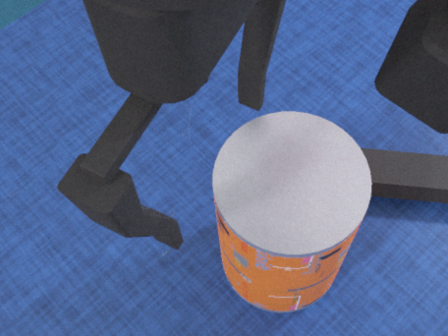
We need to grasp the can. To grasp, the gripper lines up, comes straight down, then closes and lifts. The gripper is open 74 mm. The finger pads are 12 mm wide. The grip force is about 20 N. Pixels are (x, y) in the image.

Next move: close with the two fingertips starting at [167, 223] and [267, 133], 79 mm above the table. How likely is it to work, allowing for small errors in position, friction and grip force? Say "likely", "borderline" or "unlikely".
unlikely
